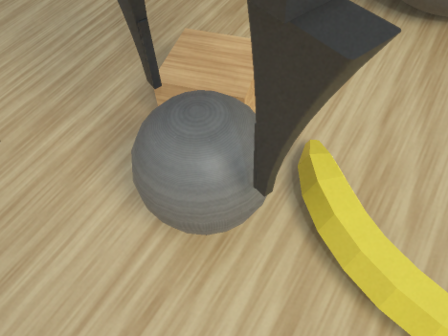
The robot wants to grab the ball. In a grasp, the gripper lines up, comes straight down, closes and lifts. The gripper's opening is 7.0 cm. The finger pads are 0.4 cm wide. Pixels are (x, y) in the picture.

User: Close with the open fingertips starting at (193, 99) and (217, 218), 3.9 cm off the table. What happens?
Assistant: It's held firmly, and lifts cleanly.
